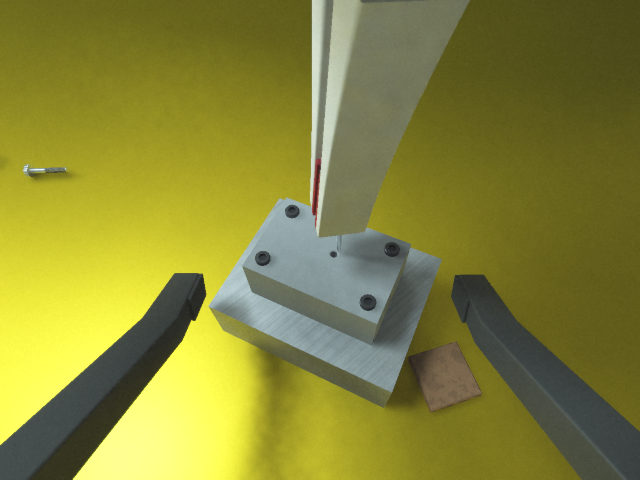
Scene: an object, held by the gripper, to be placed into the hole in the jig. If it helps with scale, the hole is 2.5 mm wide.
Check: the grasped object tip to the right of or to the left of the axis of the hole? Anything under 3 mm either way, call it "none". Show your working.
Tip at [339, 252], hole at [334, 254]
Gap along the axis ≈ 0.6 mm
Pushed straight in, it lands at [339, 253]
Its miss has a component of 5.2 px right
Scale that way ≈ 2.79 px/mm
Offset = 5.2 / 2.79 = 1.9 mm
=> none

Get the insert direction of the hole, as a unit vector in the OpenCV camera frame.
[0.03, 0.53, 0.85]

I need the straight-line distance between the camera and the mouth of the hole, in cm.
15.3 cm

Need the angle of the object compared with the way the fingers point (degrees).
7°

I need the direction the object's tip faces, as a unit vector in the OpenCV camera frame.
[0.05, 0.56, 0.83]

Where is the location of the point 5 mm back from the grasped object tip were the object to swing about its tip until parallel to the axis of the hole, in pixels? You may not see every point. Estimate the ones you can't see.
[339, 245]
